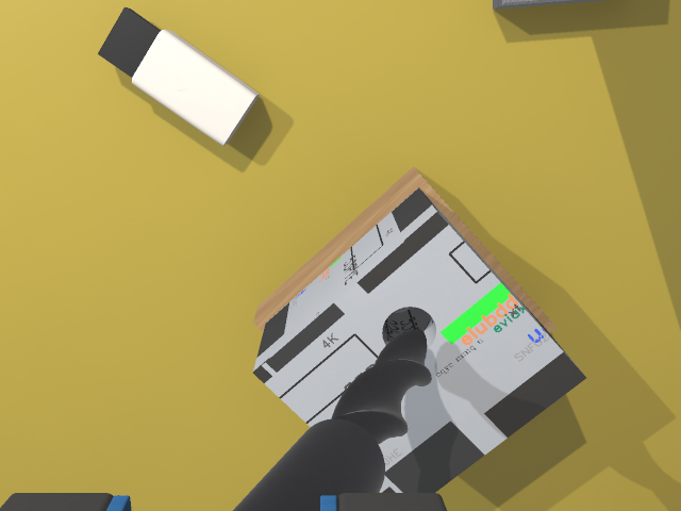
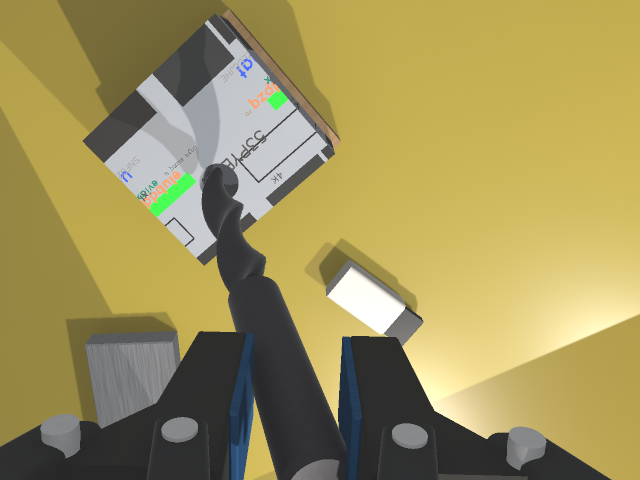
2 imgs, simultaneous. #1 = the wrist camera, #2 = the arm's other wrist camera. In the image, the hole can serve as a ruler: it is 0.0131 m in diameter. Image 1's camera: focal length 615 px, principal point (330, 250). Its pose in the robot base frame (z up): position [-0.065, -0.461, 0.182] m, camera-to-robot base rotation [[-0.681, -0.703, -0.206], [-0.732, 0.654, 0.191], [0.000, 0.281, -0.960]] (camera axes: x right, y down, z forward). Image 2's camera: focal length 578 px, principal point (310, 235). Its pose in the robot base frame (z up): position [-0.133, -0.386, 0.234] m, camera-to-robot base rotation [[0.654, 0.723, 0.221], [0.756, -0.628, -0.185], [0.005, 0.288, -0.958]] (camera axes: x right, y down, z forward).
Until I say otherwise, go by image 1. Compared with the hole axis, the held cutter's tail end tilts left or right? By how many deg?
left, 12.0°
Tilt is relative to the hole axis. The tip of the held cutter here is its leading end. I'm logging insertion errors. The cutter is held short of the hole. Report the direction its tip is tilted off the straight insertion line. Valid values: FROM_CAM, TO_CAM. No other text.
FROM_CAM
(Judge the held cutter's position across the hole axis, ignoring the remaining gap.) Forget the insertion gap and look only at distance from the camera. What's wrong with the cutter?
Too far from the camera.
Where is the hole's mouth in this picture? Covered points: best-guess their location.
(409, 332)
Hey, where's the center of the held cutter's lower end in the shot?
(414, 354)
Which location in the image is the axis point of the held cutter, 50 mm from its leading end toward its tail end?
(363, 428)
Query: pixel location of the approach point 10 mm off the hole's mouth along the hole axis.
(414, 350)
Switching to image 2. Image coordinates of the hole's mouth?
(219, 182)
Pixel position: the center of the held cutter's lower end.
(214, 184)
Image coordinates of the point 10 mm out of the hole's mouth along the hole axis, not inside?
(214, 189)
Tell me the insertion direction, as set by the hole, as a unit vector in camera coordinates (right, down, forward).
[0.00, -0.29, 0.96]
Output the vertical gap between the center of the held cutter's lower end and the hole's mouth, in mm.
9.2 mm
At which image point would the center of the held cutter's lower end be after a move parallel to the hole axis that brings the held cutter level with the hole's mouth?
(218, 178)
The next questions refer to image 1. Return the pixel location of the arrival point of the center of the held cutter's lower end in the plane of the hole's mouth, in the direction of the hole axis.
(409, 337)
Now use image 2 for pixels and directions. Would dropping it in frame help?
Yes
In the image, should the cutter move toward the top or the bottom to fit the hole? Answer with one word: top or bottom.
bottom
